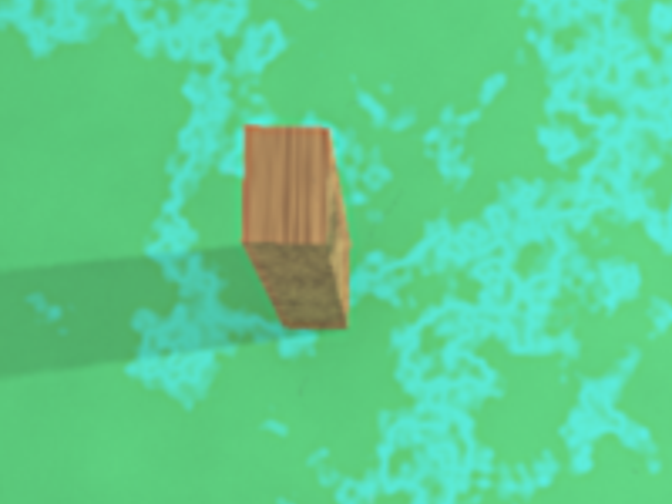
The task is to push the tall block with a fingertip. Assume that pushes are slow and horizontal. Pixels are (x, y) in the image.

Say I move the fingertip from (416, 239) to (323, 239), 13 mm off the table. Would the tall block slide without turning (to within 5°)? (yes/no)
no
